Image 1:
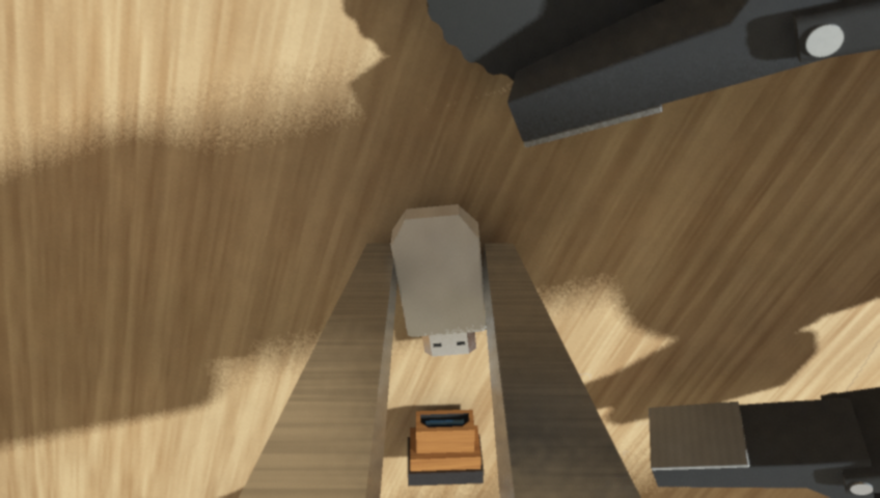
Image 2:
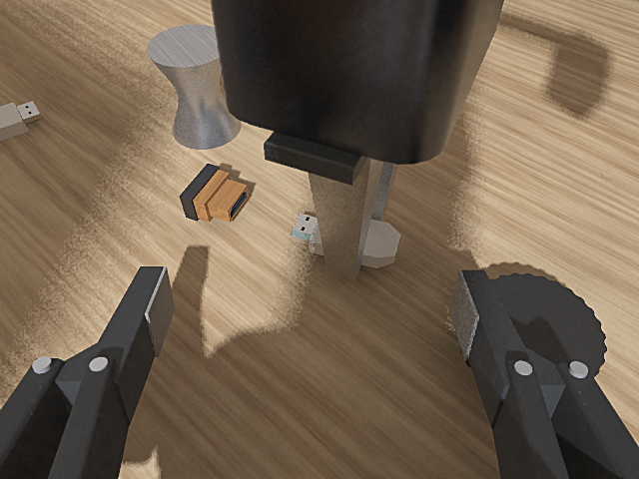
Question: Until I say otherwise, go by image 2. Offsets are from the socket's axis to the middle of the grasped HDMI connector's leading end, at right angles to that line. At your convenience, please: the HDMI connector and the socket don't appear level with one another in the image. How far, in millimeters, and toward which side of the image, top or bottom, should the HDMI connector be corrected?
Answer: Toward the top, 1.1 mm
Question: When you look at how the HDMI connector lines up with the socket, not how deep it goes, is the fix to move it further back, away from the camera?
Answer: Yes
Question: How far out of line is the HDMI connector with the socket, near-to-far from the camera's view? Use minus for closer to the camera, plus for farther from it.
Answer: -0.8 mm
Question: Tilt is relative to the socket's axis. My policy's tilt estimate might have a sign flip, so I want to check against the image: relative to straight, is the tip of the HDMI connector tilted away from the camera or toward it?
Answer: The tip is tilted toward the camera.
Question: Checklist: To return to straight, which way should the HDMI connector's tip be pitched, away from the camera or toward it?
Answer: The tip should be pitched 3° away from the camera.
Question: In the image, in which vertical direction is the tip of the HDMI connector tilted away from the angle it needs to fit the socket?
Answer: Down
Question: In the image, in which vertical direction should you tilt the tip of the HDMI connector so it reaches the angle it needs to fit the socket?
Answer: Up
